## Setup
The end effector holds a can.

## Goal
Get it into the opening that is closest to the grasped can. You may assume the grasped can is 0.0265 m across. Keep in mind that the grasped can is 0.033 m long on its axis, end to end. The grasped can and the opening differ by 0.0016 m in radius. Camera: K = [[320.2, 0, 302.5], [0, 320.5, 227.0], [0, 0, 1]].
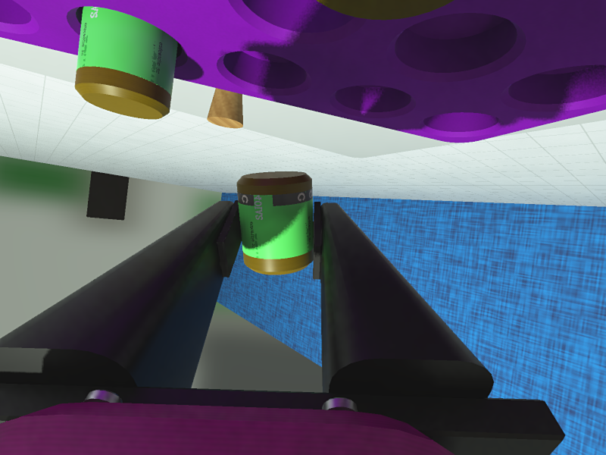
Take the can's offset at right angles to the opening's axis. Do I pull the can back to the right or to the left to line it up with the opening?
left

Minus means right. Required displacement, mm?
8 mm

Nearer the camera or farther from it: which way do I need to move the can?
Farther from it.

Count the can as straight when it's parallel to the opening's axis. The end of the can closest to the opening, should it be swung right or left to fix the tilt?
It should be swung right.

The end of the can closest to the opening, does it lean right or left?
It leans left.

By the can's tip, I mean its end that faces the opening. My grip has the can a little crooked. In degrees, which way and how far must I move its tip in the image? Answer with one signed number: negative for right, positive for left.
-11°

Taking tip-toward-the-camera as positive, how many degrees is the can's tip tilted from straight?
13 degrees

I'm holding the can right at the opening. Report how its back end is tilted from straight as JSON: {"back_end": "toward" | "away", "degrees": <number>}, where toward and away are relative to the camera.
{"back_end": "away", "degrees": 13}

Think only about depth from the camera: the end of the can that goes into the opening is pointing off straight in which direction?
Toward the camera
